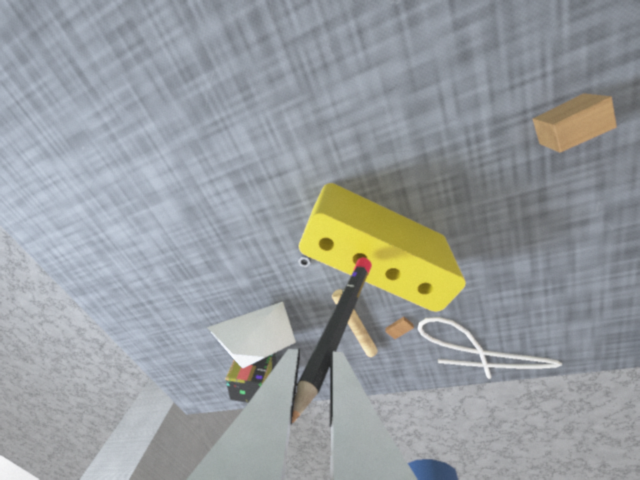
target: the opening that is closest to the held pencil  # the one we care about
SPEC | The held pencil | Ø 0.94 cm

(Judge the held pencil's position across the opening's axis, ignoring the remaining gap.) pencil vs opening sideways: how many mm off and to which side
3.0 mm, right
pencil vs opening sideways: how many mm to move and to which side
3.0 mm, left
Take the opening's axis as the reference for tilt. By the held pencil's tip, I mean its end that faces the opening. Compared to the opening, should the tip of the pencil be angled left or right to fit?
Left.
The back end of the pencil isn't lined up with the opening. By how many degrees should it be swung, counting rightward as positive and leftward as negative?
+13°
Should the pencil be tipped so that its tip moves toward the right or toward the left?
Its tip should move toward the left.
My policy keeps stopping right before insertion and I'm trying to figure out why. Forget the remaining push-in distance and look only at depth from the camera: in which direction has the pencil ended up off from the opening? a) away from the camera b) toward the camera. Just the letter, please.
b
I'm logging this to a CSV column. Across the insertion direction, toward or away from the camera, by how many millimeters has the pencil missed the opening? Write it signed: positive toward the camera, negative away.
1.6
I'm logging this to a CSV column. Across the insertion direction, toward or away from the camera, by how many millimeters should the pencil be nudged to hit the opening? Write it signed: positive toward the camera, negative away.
-1.6
